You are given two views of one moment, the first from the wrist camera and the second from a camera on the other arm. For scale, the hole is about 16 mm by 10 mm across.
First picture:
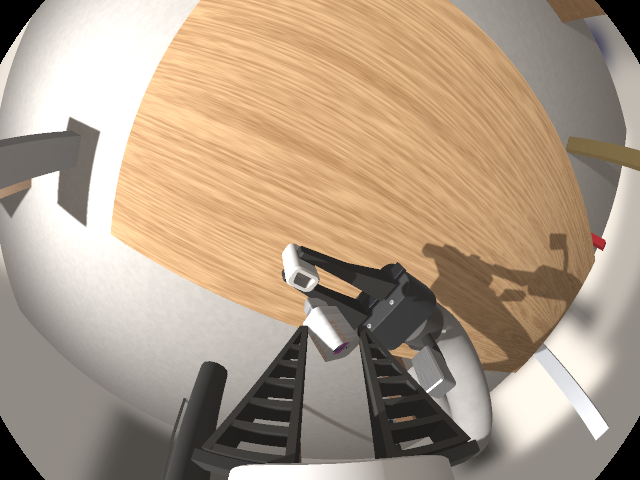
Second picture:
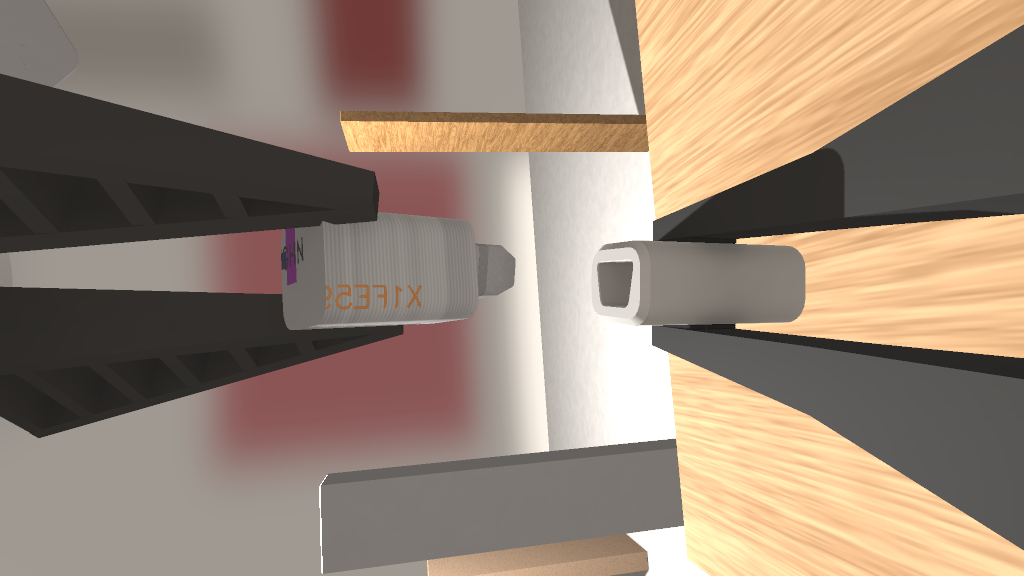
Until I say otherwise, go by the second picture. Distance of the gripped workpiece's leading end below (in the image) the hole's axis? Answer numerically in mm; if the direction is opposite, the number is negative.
-1.7
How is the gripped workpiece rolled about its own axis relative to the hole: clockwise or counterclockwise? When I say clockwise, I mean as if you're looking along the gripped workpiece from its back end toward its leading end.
counterclockwise
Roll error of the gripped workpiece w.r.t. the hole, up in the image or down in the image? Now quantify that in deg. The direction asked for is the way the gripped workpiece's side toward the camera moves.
up, 8°
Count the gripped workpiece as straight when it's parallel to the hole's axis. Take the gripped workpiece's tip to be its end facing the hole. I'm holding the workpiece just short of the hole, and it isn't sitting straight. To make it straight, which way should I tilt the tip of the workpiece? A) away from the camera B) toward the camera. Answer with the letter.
B
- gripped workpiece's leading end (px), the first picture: (310, 301)
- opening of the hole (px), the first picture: (303, 281)
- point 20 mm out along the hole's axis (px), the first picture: (307, 297)
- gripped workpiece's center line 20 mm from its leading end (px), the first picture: (325, 323)
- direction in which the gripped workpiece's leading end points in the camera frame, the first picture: [-0.47, -0.54, 0.69]
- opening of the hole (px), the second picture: (613, 283)
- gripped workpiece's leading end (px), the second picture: (501, 274)
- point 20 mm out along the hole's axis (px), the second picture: (530, 283)
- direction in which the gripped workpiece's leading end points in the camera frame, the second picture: [0.78, 0.00, 0.63]
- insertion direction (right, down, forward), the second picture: [0.95, 0.01, 0.33]
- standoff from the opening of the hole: 26.4 mm
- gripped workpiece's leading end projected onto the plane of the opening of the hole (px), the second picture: (613, 276)
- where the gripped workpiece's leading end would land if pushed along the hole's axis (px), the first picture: (304, 279)
